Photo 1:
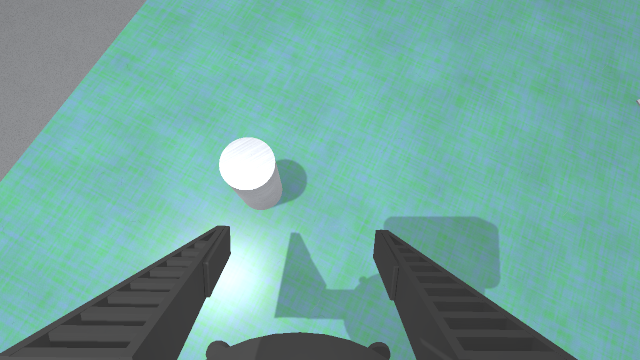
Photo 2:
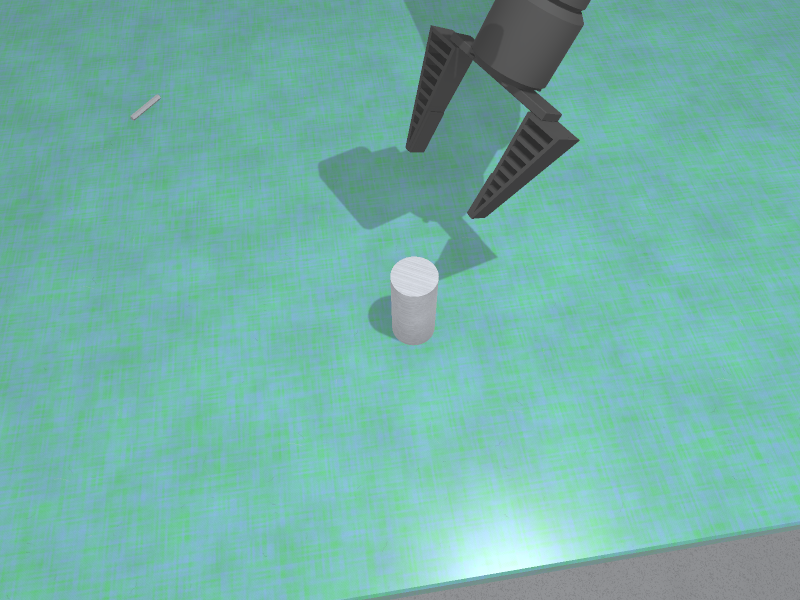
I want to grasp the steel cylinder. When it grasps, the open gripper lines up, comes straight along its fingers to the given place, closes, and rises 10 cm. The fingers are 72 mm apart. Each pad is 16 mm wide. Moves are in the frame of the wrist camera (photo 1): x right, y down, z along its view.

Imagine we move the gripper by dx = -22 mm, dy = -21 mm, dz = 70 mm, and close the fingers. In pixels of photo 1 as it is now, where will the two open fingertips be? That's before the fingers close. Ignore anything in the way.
[226, 192] and [326, 195]

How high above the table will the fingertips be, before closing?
50 mm

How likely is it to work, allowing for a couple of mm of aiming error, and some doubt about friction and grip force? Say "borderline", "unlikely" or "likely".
unlikely
